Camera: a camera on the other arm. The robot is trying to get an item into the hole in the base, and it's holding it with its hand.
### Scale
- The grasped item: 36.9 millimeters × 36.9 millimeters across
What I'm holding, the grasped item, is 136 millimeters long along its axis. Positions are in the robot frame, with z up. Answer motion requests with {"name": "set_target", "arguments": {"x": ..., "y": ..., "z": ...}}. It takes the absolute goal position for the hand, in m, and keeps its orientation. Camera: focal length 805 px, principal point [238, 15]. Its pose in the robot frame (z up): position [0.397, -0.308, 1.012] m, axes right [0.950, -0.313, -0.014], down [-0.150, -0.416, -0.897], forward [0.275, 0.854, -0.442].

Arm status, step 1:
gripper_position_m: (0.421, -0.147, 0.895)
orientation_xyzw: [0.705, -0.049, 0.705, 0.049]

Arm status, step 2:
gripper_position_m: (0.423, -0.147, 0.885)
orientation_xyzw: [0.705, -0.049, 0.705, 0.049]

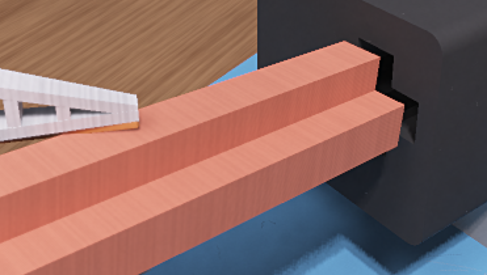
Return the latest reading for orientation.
[0.705, -0.049, 0.705, 0.049]
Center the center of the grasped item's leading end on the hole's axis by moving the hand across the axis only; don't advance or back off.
{"name": "set_target", "arguments": {"x": 0.423, "y": -0.146, "z": 0.882}}
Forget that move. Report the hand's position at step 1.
(0.421, -0.147, 0.895)
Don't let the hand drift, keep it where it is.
{"name": "set_target", "arguments": {"x": 0.423, "y": -0.147, "z": 0.885}}
